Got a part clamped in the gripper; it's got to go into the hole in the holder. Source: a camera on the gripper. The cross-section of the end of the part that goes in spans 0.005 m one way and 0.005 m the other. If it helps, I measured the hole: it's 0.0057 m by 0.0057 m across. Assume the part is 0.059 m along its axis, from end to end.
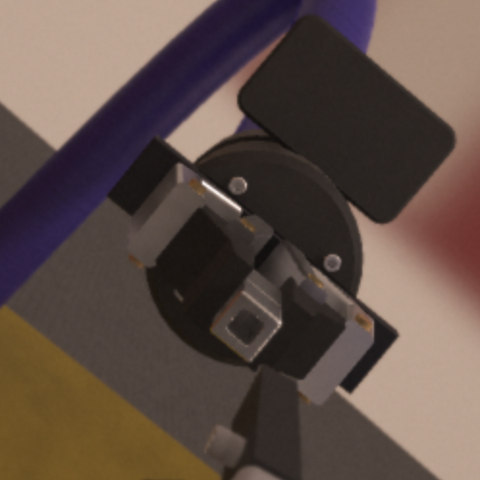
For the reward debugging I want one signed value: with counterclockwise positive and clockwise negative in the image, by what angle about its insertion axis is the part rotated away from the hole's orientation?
11°
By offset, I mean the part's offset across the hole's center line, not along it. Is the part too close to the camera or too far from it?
Too far
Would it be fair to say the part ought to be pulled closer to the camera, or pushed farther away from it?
pulled
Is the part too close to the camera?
No.
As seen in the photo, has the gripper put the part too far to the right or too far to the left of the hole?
It has put it too far to the right.
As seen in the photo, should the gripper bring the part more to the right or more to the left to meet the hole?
It should bring it more to the left.
